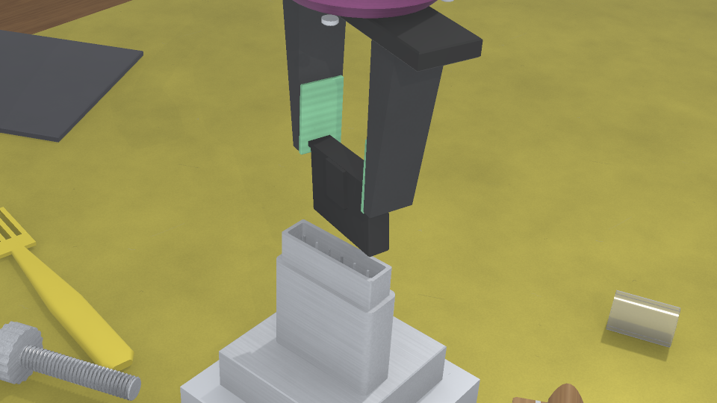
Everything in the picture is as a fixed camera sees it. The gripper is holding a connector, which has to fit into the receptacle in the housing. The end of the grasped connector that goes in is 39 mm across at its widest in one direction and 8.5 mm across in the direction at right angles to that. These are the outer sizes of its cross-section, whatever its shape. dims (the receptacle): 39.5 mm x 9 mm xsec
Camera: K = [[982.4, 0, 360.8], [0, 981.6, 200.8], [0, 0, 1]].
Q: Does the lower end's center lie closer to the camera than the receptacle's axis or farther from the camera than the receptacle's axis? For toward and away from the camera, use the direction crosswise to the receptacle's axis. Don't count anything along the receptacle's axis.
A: Farther
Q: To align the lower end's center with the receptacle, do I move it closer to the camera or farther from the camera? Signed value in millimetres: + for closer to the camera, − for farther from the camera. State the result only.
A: 6
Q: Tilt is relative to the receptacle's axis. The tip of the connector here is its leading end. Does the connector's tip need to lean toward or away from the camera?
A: It needs to lean away from the camera.
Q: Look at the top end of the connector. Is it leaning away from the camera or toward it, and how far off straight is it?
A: Away from the camera, 3 degrees
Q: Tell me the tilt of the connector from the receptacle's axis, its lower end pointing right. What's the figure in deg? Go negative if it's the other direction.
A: 4
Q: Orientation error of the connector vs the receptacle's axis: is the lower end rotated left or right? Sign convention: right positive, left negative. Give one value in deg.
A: 4
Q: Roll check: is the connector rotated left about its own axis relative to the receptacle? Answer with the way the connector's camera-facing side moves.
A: Yes
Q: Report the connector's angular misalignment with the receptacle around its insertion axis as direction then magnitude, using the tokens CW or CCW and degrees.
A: CW 18
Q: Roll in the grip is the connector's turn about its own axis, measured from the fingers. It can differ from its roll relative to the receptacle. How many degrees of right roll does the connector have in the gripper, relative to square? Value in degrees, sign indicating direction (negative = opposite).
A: 0
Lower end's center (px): (349, 228)
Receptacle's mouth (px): (335, 249)
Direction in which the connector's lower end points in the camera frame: [0.01, 0.86, 0.51]
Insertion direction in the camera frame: [-0.05, 0.83, 0.56]
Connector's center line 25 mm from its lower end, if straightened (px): (353, 169)
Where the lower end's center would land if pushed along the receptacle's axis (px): (349, 240)
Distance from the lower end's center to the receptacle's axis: 7 mm
